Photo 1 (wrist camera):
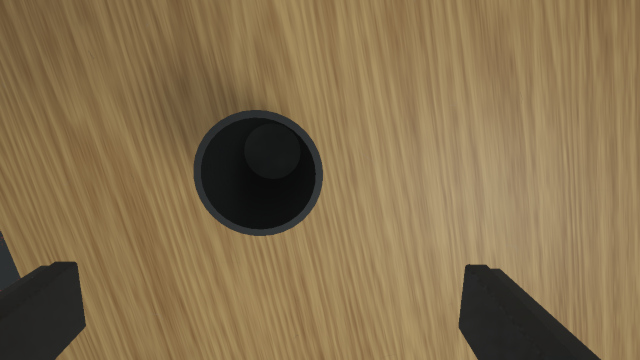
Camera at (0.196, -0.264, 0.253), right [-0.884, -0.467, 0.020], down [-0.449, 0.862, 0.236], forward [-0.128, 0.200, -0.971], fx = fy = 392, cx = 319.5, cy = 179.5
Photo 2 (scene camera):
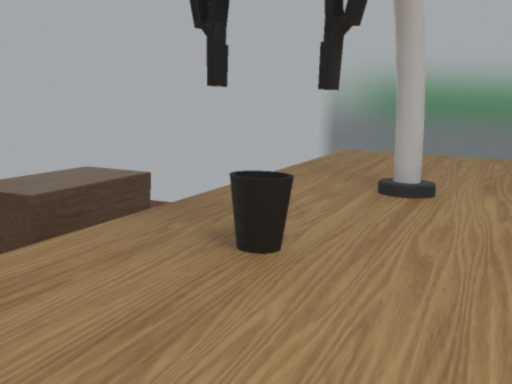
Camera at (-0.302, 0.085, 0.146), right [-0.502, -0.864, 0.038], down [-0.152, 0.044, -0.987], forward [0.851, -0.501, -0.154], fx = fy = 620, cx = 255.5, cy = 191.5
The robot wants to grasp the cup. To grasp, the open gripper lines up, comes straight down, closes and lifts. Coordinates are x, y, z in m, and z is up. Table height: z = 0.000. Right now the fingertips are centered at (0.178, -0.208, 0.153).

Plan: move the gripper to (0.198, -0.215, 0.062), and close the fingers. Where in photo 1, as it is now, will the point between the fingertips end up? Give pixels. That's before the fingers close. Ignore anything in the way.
(261, 173)

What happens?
It's held firmly, and lifts cleanly.

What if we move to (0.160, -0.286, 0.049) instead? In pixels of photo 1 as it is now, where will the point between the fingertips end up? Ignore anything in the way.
(393, 79)

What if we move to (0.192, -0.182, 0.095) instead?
(232, 261)

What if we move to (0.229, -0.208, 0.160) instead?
(88, 226)
